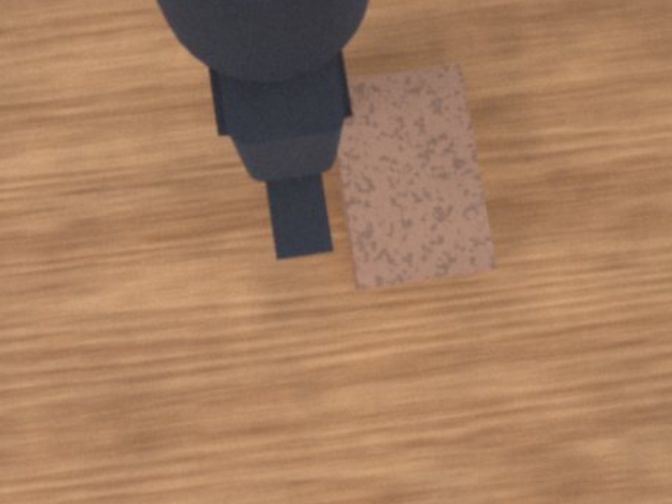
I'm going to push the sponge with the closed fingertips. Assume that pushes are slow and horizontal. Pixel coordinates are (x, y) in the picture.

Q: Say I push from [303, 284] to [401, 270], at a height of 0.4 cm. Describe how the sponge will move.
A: It slides, and turns counterclockwise by about 25° (seen from above).
